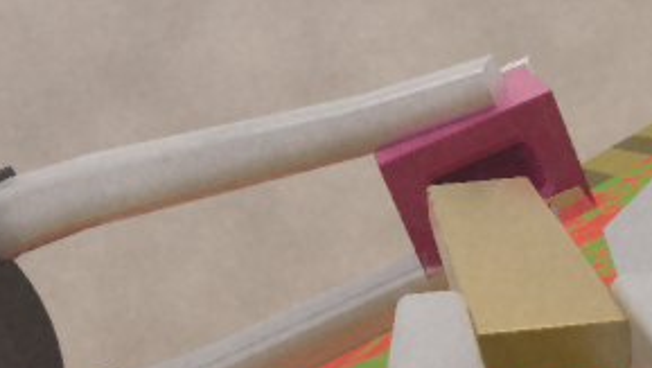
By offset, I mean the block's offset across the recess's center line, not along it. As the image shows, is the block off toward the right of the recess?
No

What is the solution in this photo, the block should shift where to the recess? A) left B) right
B

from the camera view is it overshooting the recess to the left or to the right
to the left

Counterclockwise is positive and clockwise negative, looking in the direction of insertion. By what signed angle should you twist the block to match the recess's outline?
+18°

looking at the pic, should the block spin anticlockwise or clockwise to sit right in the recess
anticlockwise

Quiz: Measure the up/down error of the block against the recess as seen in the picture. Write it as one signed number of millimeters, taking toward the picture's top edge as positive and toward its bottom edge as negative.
+4.0 mm
